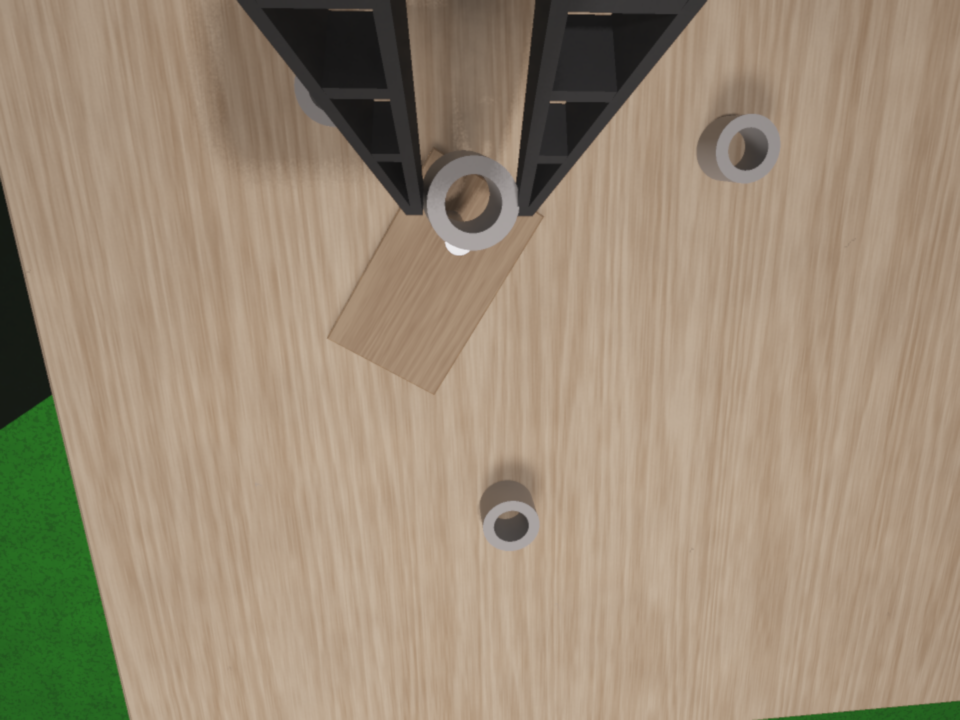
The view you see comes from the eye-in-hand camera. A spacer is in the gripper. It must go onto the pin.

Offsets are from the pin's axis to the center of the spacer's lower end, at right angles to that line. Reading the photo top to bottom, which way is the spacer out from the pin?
Toward the top
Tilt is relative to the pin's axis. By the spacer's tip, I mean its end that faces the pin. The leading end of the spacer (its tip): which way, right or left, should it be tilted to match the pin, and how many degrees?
Right, 5°
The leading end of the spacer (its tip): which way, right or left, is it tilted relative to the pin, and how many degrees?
Left, 5°
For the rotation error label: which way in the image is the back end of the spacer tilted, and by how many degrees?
Right, 5°
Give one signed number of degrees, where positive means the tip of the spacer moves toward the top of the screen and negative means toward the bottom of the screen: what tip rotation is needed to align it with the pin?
-4
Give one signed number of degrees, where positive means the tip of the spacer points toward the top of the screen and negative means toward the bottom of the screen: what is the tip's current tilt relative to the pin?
4
